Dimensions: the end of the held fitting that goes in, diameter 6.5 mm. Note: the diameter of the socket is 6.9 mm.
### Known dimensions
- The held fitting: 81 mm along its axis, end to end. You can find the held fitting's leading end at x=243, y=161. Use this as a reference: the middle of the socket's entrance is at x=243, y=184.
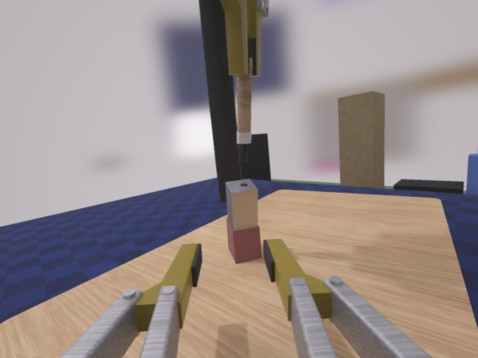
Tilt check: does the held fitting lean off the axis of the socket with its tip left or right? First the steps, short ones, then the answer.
Tip at x=243, y=161
50 mm back along its center line: x=244, y=102
If it were straight, that would be at x=242, y=102
The difference has a component of 2.0 px right
At about 1.25 px/mm, that's 2.0 / 1.25 = 1.6 mm
Its rear end leans asin(1.6 / 50) = 2° that way, so its tip points left
=> left
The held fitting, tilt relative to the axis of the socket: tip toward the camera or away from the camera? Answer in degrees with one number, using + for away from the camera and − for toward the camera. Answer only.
-3
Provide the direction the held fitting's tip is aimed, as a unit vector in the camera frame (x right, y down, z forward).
[0.00, 0.94, 0.35]
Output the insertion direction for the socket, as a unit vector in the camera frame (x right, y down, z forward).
[0.03, 0.92, 0.40]
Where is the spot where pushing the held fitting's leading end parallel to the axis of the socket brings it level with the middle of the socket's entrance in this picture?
x=244, y=182
